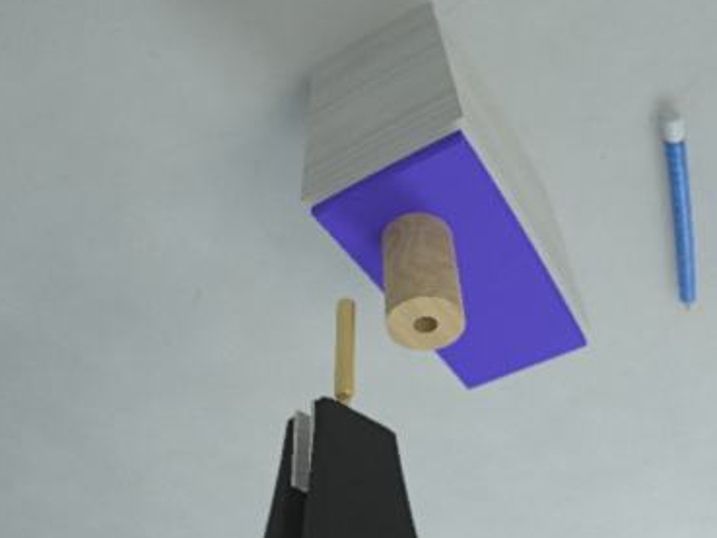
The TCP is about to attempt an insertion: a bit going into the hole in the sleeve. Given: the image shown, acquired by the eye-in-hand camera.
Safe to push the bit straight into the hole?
No. Move the bit 16 mm right and 7 mm to the far side. Then guide it straight in.
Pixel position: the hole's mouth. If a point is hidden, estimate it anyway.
(425, 324)
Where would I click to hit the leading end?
(346, 303)
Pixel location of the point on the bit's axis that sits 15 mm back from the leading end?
(344, 361)
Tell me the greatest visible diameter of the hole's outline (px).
25
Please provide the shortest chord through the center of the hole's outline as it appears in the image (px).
17
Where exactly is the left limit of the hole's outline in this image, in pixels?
(413, 325)
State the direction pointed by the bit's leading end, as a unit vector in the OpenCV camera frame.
[0.02, -0.84, 0.54]
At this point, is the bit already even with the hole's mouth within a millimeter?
yes
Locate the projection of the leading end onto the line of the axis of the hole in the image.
(425, 325)
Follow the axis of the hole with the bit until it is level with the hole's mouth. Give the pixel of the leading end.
(346, 302)
